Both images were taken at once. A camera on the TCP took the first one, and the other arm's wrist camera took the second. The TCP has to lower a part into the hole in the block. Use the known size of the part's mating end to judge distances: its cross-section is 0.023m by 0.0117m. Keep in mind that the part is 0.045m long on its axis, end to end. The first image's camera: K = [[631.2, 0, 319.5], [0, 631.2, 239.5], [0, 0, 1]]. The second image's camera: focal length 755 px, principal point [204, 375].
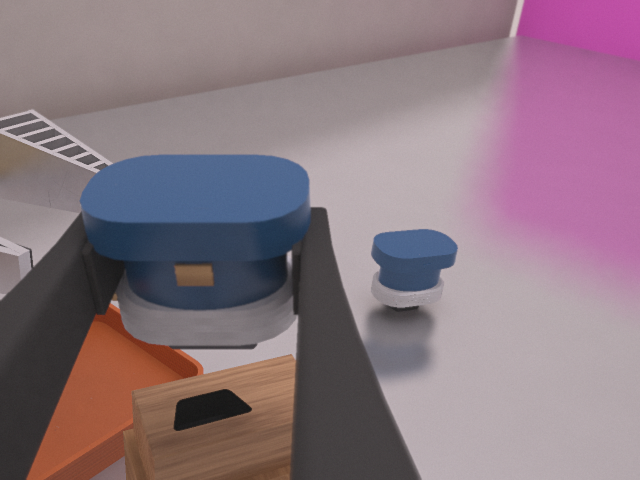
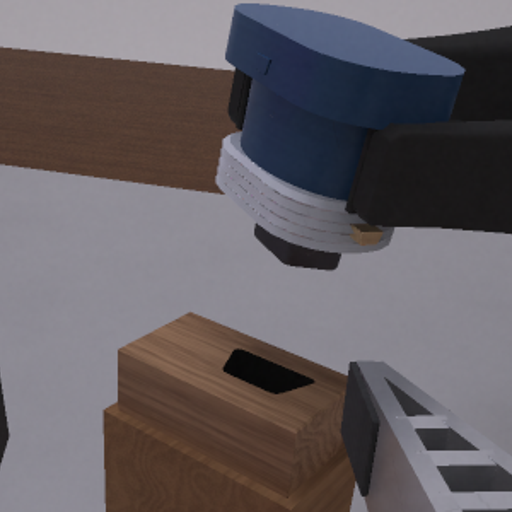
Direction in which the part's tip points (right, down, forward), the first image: [0.00, 0.84, 0.54]
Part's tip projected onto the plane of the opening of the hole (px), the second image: [276, 365]
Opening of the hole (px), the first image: [208, 407]
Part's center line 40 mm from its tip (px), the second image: [337, 61]
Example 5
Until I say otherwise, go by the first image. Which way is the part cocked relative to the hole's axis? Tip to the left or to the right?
Right
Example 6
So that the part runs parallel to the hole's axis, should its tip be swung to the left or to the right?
Left
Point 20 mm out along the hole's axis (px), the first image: [210, 353]
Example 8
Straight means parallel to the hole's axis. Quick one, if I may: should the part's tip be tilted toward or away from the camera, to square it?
Toward
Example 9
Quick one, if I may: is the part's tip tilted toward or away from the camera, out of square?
Away
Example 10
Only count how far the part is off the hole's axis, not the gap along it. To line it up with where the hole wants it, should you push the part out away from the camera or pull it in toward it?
Push out
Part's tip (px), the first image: [215, 335]
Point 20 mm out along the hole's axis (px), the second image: [270, 297]
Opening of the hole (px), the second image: [262, 372]
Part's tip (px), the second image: [289, 248]
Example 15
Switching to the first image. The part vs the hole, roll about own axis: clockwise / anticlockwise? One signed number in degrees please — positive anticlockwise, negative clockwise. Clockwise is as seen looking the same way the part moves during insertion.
-26
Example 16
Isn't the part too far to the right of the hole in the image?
Yes
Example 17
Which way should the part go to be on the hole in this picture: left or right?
left
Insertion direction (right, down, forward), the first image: [-0.10, 0.88, 0.47]
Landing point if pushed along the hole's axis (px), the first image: [213, 420]
